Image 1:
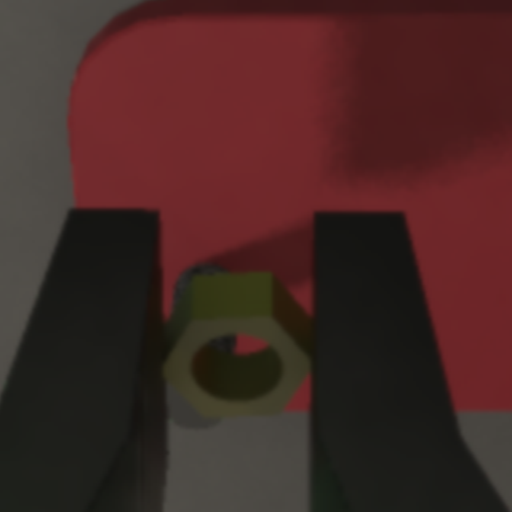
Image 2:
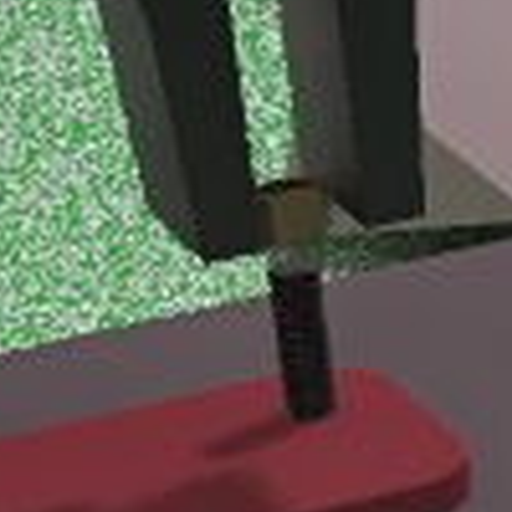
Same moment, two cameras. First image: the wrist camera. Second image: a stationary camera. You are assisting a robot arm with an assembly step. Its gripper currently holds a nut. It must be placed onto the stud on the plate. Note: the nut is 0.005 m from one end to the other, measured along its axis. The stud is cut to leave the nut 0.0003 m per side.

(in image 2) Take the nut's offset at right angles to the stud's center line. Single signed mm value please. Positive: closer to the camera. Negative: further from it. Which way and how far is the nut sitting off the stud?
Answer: 14
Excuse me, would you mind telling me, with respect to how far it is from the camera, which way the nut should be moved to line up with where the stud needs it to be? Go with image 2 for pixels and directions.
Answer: Farther from the camera
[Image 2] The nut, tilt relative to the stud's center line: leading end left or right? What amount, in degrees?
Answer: Right, 3°
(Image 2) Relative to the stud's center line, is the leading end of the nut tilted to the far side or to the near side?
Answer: Near side
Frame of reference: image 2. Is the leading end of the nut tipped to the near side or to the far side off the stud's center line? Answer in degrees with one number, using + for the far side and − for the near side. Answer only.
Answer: -7
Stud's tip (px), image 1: (194, 402)
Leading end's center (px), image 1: (238, 320)
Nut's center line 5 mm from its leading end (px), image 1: (236, 367)
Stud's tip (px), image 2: (293, 264)
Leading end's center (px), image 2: (287, 237)
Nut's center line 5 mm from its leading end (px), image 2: (278, 188)
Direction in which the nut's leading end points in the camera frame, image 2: [0.17, 0.91, 0.38]
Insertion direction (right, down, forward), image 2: [0.10, 0.87, 0.48]
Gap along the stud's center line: 7 mm
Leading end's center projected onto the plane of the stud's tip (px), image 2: (295, 307)
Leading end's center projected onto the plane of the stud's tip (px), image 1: (242, 265)
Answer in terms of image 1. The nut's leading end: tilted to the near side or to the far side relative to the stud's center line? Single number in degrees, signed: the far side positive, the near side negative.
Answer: -7
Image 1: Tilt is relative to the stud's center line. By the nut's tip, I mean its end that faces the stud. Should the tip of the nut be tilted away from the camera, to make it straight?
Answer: Yes
